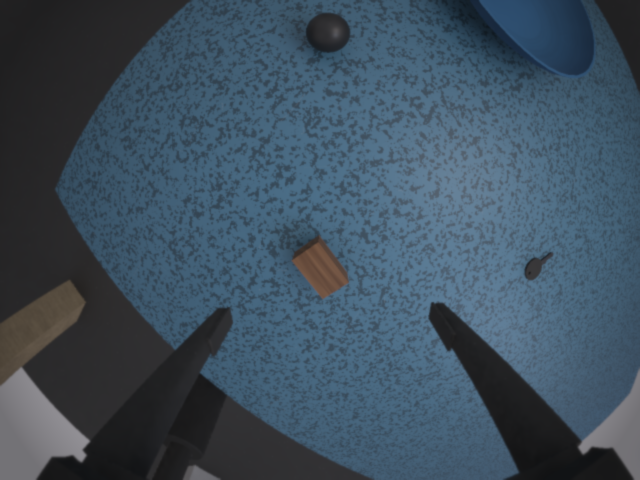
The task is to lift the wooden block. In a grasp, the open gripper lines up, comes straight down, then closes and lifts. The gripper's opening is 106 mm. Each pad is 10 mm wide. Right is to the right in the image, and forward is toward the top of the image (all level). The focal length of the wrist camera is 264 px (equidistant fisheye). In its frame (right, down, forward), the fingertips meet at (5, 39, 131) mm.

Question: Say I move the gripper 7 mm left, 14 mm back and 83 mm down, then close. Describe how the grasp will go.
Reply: The fingers miss it, and close on air.

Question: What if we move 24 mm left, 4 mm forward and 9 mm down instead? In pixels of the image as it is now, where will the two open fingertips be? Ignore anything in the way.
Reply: (197, 297) and (383, 296)

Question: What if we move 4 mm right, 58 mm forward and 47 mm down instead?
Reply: (253, 195) and (419, 191)

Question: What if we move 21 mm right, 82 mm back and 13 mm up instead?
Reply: (278, 426) and (435, 416)

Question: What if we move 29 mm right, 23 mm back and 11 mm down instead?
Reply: (290, 340) and (458, 329)

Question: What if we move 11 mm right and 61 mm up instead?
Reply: (211, 405) and (503, 387)

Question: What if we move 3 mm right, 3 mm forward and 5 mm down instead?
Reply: (238, 305) and (431, 300)

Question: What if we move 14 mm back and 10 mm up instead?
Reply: (230, 346) and (430, 342)

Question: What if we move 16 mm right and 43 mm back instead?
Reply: (268, 374) and (438, 366)
